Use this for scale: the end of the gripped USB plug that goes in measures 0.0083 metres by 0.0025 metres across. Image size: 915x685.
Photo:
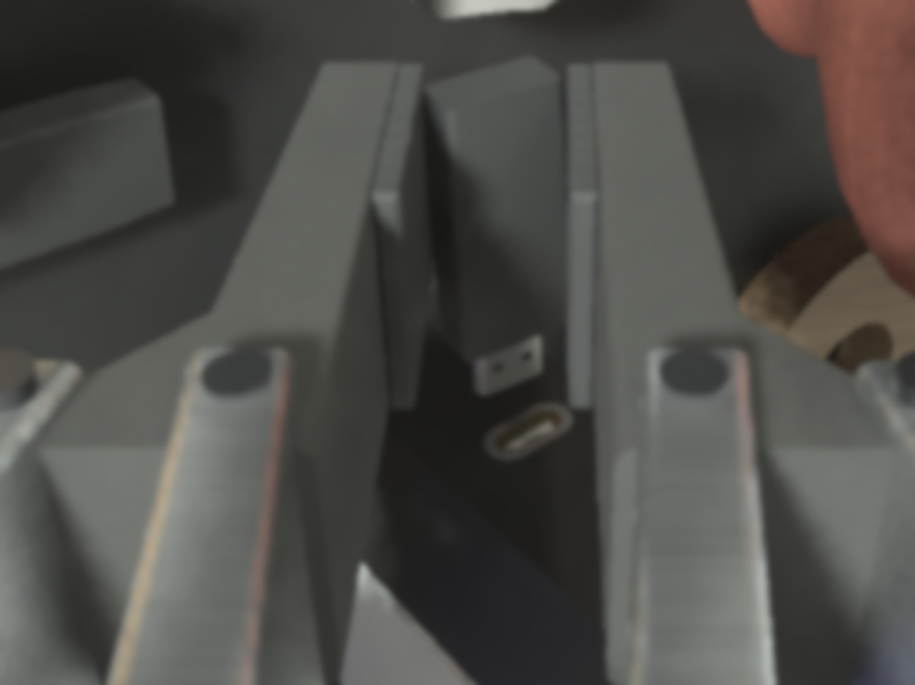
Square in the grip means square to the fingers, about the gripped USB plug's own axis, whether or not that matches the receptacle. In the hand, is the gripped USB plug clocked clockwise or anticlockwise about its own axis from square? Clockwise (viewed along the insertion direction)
Anticlockwise

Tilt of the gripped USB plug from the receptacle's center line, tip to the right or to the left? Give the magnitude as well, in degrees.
2 degrees right

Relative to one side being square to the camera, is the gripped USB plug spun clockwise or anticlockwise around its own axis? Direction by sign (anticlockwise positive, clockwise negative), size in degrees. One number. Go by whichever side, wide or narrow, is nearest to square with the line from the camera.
28

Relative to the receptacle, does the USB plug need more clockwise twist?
No.

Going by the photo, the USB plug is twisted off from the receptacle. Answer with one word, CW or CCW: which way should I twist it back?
CCW

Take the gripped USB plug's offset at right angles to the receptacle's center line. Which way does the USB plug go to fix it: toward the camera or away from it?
Toward the camera, 2.7 mm.

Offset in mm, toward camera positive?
-2.7 mm

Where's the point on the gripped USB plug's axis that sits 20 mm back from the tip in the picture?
(500, 229)

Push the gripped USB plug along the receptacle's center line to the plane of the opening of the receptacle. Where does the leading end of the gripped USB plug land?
(509, 414)

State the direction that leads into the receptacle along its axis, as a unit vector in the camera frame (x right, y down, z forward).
[0.00, 0.86, 0.51]

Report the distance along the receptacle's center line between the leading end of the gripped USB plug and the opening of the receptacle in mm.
5.2 mm

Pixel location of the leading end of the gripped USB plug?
(508, 379)

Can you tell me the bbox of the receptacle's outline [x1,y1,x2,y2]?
[494, 409, 562, 452]

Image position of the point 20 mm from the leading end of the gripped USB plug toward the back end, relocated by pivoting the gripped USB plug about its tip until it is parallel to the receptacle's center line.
(505, 230)
